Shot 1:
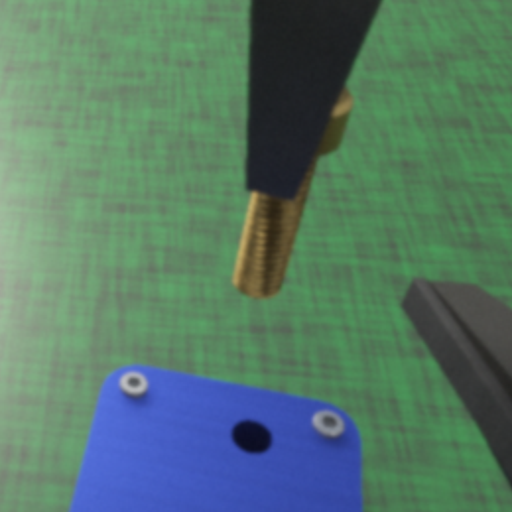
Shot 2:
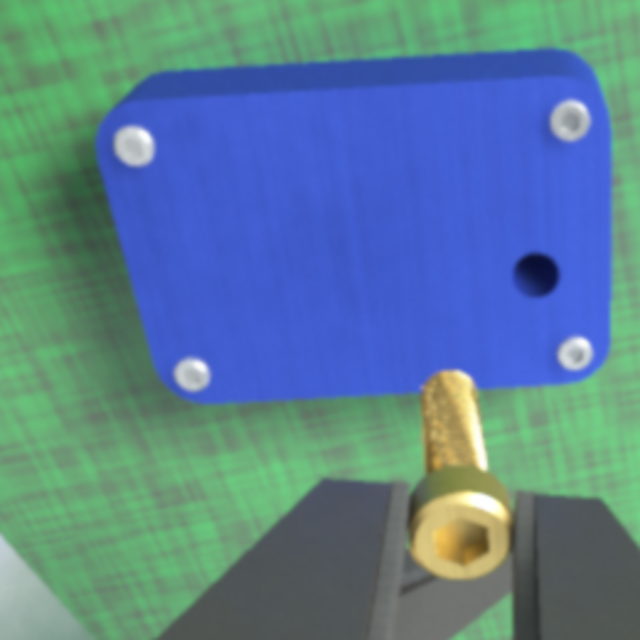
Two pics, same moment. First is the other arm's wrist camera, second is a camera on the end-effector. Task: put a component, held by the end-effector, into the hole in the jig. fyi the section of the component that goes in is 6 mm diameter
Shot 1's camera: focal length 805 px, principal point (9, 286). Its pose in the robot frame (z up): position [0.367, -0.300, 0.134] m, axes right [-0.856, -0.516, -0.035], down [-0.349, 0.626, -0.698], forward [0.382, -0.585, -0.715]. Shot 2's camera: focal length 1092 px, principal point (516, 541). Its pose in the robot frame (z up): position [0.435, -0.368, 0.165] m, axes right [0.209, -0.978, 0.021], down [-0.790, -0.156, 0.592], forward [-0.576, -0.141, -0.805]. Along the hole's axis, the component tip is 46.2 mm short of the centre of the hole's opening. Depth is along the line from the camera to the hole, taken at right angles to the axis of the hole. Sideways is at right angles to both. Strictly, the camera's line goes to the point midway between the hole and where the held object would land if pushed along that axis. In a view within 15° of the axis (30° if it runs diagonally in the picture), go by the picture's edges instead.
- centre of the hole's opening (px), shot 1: (251, 436)
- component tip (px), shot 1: (256, 284)
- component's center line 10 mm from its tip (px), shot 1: (273, 219)
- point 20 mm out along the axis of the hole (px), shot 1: (275, 363)
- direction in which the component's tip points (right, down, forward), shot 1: [0.01, 0.75, 0.67]
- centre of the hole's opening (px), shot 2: (536, 275)
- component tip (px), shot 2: (448, 394)
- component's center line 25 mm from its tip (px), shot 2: (461, 532)
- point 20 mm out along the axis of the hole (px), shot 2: (541, 337)
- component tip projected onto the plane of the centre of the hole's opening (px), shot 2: (458, 234)
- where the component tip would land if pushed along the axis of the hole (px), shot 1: (204, 480)
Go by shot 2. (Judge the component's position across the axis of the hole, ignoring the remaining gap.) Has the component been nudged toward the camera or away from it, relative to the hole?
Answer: Toward it
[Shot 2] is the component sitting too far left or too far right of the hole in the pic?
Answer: too far left
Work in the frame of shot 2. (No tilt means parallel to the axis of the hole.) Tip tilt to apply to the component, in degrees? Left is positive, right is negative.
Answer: -4°
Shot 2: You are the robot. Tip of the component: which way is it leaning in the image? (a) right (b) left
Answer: b
